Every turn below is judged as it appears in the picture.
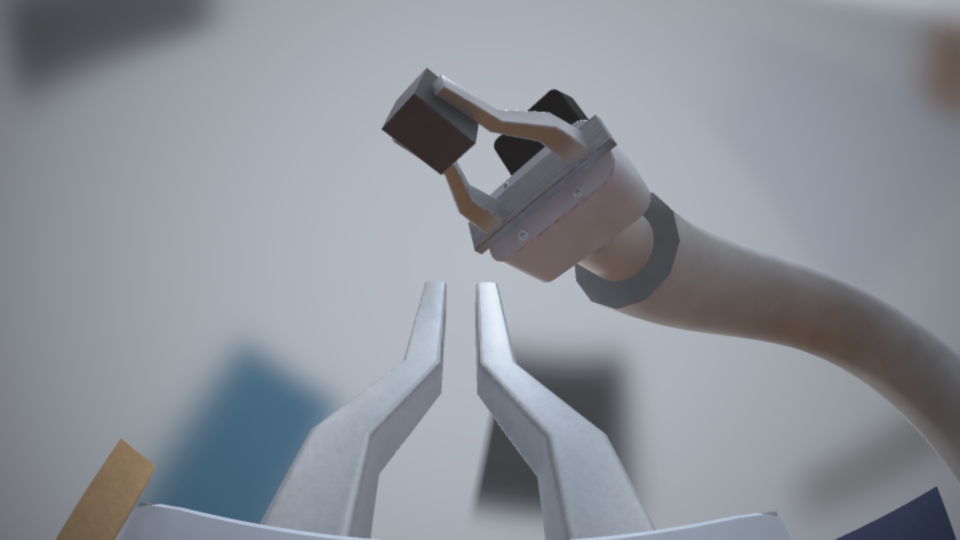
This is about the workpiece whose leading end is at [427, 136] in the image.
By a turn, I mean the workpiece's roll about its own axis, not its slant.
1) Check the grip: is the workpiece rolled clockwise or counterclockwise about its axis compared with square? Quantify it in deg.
0°
